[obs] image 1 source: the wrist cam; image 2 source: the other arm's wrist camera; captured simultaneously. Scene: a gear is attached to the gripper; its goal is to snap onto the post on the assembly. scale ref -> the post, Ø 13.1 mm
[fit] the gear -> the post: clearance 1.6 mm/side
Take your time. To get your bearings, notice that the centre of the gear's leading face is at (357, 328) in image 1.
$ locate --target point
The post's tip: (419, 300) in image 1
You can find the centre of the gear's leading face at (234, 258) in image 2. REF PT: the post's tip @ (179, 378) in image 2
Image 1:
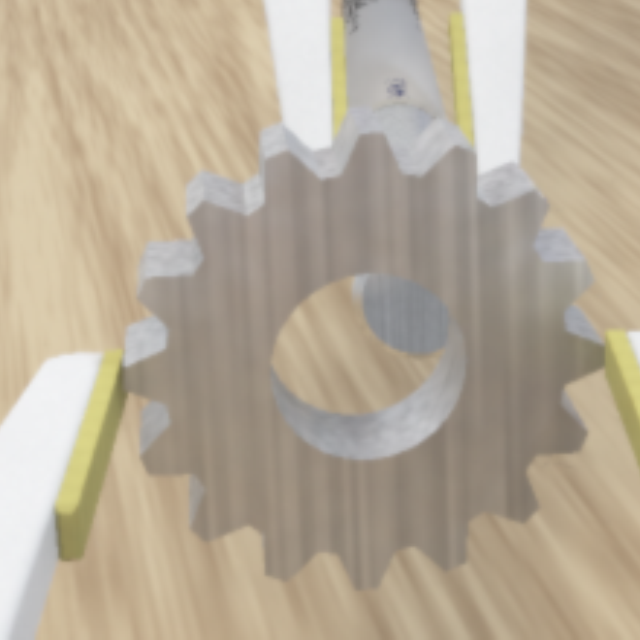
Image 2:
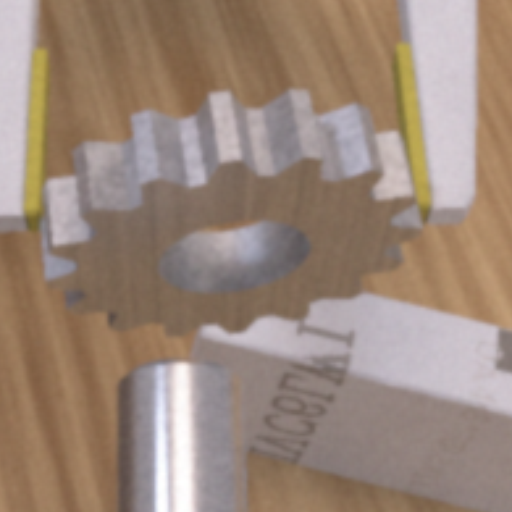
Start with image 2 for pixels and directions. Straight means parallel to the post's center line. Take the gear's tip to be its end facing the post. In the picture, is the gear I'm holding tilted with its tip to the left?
No

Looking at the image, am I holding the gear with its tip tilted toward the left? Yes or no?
No

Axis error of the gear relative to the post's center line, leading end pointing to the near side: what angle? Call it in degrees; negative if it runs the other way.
0.1

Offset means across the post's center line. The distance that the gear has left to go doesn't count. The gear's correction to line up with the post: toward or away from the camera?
Away

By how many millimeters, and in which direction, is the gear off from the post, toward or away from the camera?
2.9 mm toward the camera
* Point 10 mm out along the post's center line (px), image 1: (425, 345)
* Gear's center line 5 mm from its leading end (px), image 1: (365, 353)
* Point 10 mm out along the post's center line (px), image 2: (178, 291)
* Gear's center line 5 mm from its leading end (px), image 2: (227, 217)
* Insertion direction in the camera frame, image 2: [0.01, 0.89, -0.45]
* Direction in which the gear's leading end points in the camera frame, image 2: [0.13, 0.88, -0.45]
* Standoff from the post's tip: 12.3 mm
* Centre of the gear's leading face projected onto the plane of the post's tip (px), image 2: (238, 366)
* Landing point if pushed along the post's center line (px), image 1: (356, 273)
